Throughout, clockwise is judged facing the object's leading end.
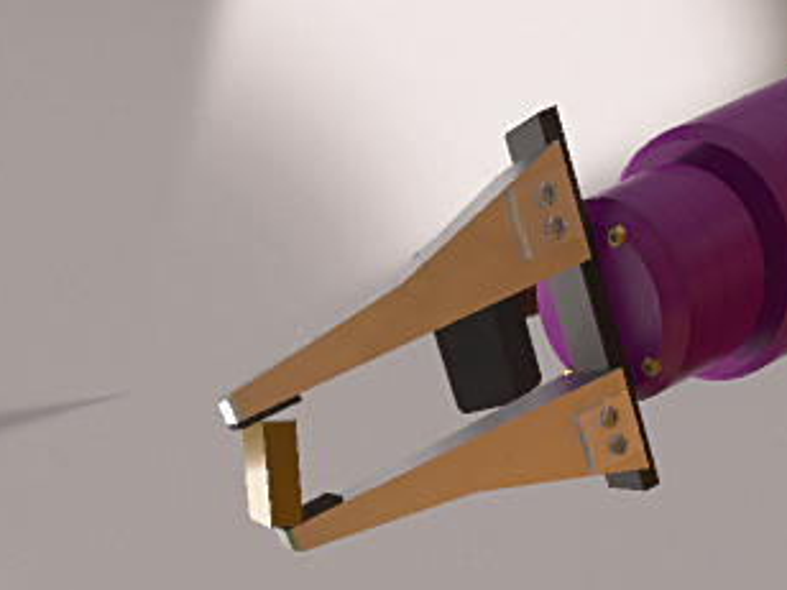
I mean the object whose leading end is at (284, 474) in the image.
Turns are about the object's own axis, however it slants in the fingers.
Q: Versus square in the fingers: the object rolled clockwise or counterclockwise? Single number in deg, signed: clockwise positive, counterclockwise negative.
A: 20

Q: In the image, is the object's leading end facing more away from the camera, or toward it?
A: toward
